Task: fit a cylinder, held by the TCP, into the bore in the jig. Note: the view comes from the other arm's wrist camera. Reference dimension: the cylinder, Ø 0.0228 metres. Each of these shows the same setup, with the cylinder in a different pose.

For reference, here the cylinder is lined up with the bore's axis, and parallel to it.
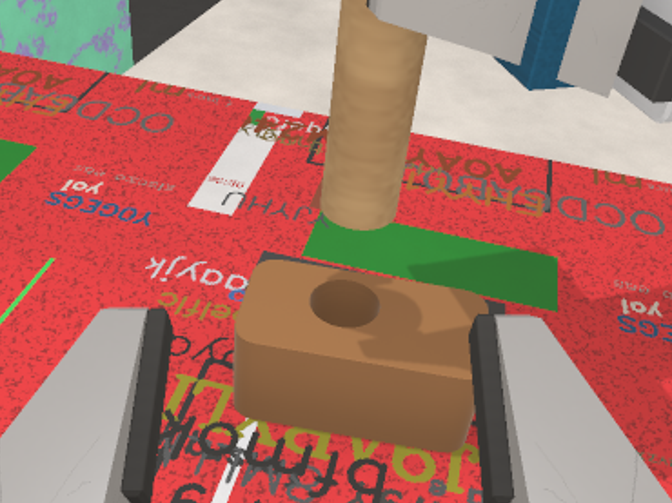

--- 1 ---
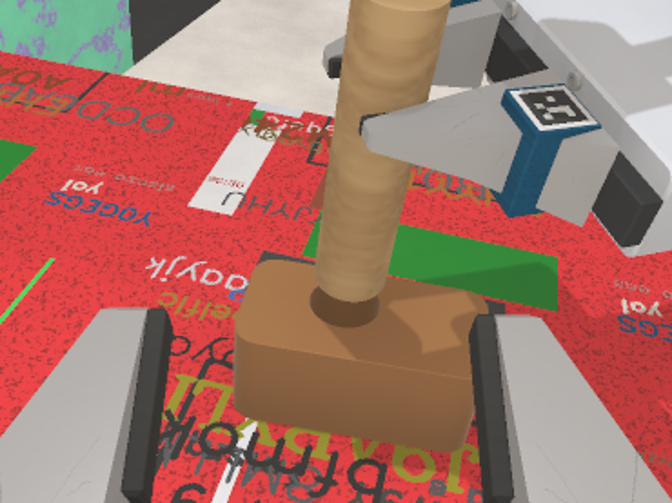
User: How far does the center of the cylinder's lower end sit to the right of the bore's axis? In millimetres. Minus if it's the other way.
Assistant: 0

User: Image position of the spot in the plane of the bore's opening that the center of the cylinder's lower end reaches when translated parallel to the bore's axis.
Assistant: (345, 306)

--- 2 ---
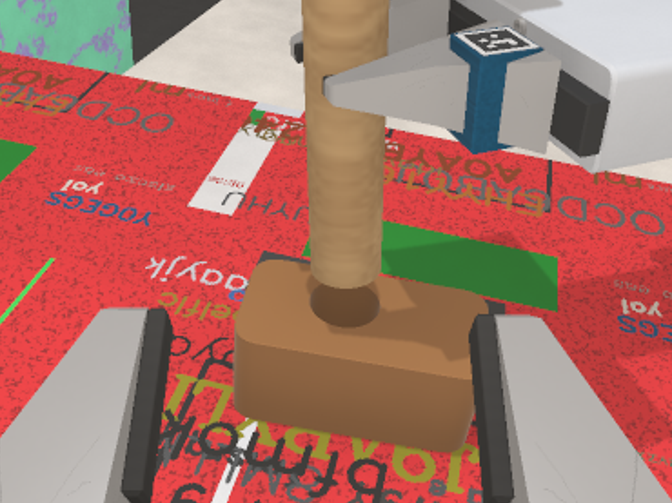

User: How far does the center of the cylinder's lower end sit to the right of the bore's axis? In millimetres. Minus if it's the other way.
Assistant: -1

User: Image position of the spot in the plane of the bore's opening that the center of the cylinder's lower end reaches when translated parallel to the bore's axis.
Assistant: (342, 294)

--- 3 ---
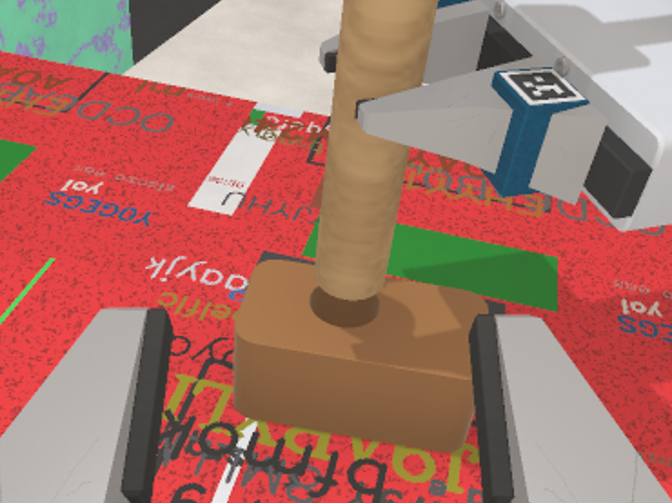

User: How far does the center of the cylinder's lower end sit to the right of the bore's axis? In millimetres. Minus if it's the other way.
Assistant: 0

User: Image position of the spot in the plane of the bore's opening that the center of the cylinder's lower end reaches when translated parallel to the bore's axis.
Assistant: (345, 303)

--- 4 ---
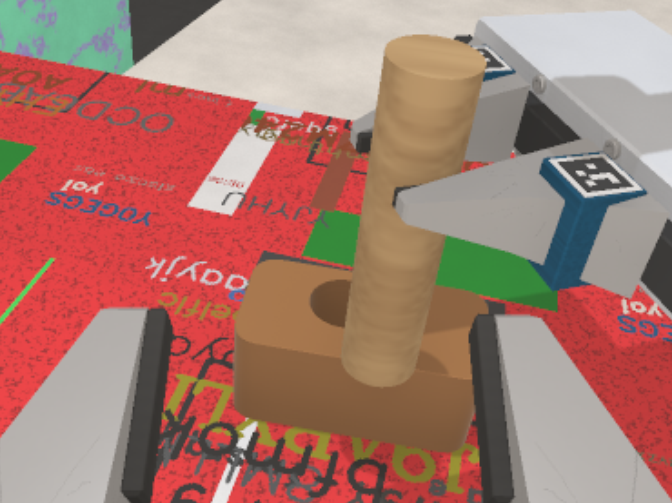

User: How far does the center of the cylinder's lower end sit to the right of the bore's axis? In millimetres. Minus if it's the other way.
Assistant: 13

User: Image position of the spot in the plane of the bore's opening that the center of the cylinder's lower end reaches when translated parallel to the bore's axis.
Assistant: (377, 364)

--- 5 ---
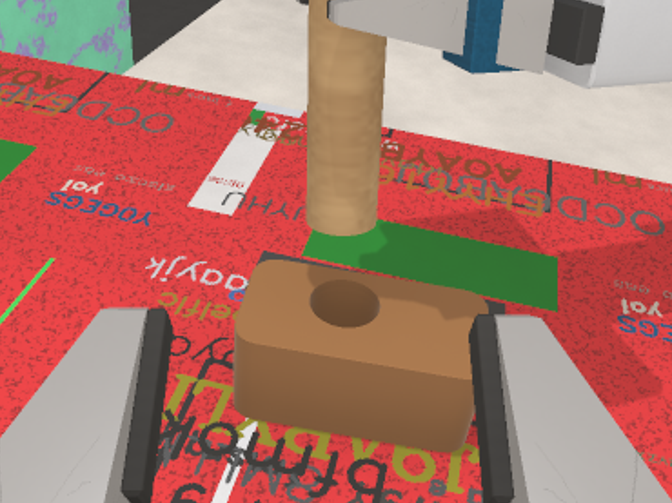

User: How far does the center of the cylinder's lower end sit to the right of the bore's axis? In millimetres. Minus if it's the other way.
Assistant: -5

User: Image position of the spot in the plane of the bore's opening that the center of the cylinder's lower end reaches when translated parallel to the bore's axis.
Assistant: (334, 274)

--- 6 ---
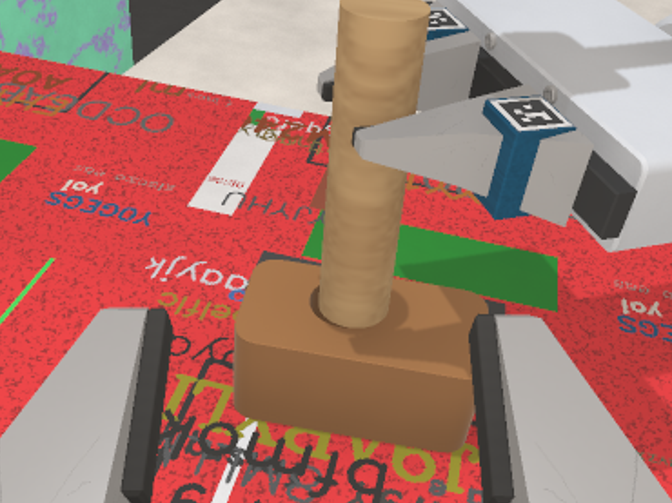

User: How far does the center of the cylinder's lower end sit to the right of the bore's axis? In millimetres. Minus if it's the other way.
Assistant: 3

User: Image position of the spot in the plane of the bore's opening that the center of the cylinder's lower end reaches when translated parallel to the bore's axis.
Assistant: (352, 310)

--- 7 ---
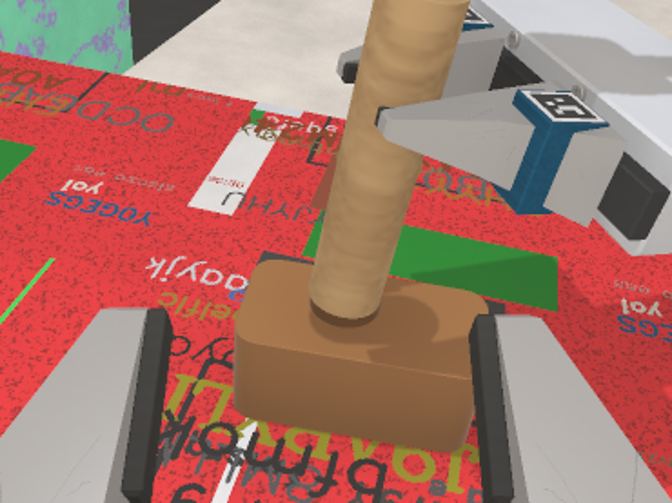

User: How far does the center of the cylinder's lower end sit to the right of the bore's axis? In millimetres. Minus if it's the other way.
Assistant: -1

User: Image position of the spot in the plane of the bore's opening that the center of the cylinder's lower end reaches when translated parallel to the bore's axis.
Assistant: (341, 317)
